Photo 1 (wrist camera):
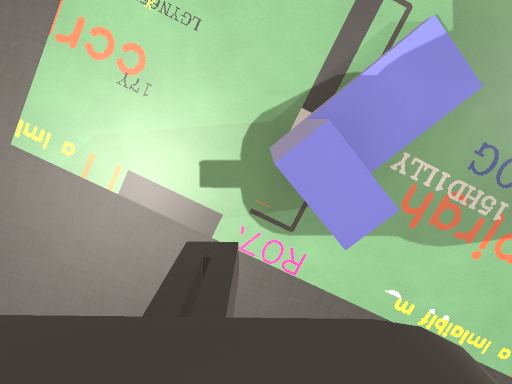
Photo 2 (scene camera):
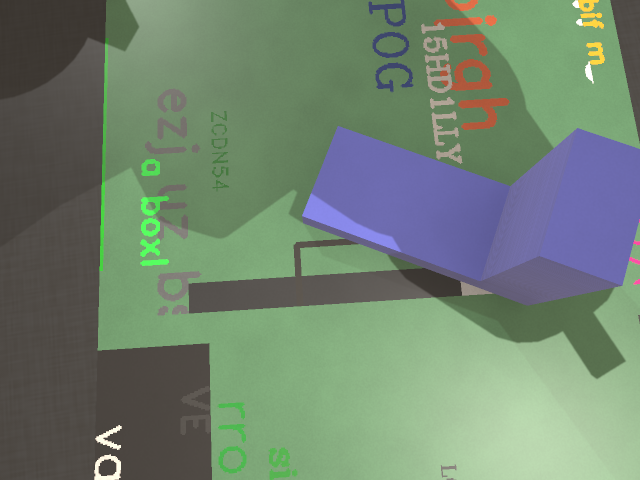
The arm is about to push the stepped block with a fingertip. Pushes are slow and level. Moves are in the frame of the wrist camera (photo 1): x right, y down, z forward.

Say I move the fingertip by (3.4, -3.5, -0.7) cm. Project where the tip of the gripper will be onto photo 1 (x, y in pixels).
(304, 167)

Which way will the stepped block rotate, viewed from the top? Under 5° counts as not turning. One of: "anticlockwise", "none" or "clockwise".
clockwise
